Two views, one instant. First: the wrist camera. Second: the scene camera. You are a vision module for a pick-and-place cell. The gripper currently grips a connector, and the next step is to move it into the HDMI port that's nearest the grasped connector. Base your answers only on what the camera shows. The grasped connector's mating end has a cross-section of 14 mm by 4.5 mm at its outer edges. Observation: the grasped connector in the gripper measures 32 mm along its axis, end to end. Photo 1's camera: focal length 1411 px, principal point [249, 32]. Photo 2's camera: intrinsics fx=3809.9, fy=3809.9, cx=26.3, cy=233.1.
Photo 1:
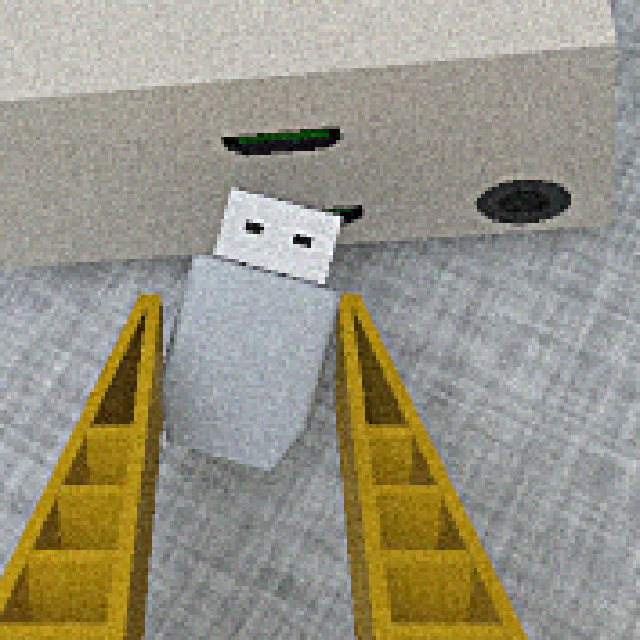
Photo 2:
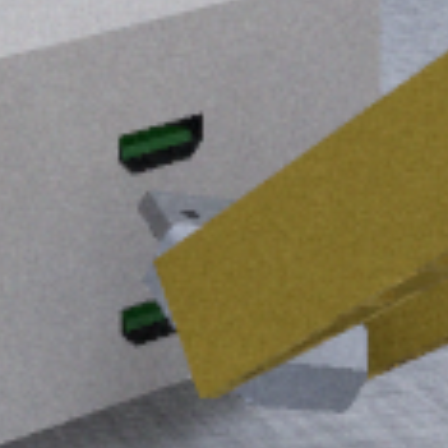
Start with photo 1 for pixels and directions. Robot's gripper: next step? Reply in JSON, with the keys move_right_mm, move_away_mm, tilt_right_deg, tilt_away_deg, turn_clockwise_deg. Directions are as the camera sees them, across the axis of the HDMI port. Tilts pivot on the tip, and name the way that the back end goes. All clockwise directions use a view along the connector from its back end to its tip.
{"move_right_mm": -0.6, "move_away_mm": -6.7, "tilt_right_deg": 14, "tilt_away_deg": -29, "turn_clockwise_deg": -11}
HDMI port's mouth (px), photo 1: [283, 142]
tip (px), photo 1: [287, 200]
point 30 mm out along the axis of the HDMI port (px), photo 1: [281, 376]
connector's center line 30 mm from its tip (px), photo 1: [225, 437]
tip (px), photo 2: [188, 209]
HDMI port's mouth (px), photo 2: [161, 145]
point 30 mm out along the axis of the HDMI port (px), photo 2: [365, 187]
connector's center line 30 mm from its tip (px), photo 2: [303, 377]
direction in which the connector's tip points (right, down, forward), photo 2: [-0.39, -0.61, 0.69]
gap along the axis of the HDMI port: 4 mm
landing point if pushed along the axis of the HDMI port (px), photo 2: [159, 203]
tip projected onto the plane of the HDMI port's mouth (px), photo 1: [288, 169]
